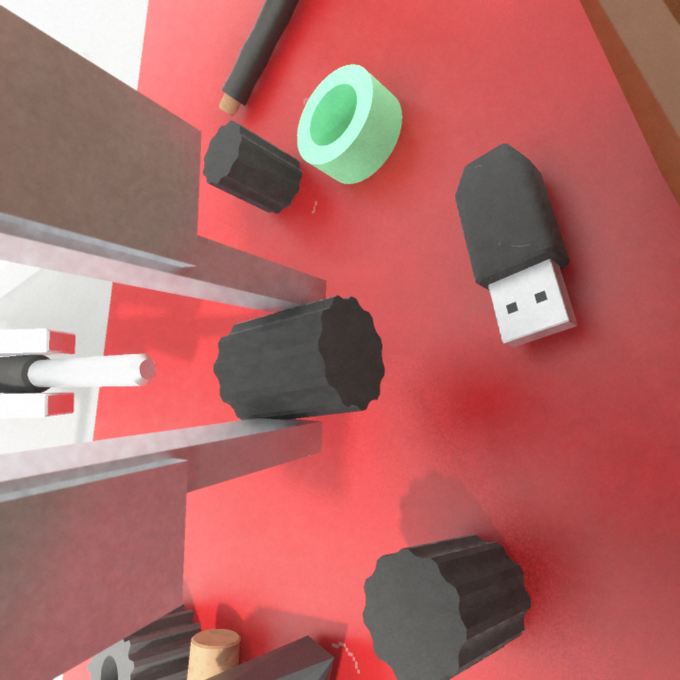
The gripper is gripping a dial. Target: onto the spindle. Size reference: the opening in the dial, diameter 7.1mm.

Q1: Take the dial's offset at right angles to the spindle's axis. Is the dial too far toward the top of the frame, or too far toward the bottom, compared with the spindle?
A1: Too far toward the bottom
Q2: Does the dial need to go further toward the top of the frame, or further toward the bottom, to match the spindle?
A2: Further toward the top
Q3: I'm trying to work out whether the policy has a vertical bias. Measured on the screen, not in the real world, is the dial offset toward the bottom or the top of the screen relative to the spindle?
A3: Bottom
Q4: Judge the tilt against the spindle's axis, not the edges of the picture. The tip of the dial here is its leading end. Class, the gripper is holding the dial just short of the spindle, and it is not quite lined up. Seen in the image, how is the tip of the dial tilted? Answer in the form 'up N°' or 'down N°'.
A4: down 6.9°
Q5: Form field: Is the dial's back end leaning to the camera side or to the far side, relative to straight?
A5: The back end leans 5.9° to the camera side.
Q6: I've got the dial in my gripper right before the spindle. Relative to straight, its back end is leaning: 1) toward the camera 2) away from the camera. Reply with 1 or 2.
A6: 1
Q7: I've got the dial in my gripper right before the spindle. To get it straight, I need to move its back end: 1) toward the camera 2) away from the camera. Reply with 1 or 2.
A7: 2
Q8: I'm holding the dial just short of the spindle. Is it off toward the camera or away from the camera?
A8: It's off away from the camera.
